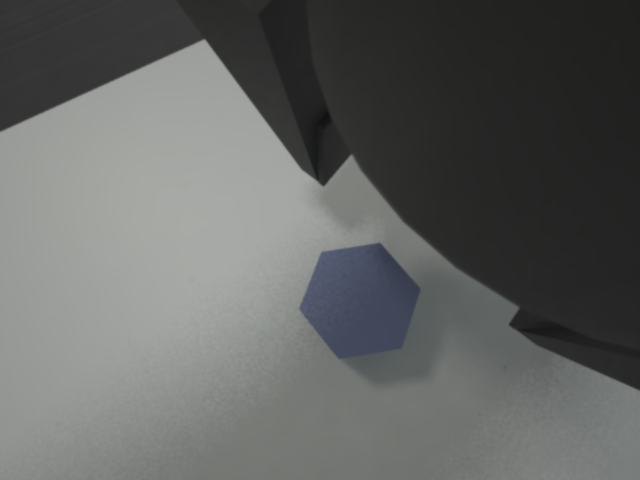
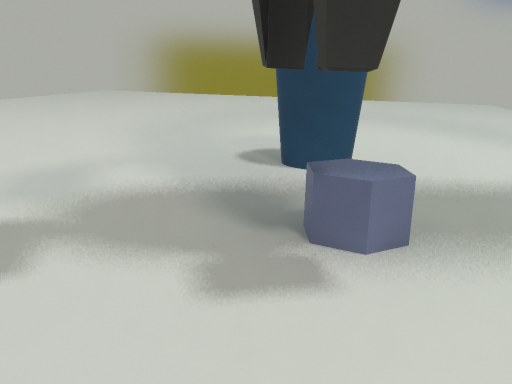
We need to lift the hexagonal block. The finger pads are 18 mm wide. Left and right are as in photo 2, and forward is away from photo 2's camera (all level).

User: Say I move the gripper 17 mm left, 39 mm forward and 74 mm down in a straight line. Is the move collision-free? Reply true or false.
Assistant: false
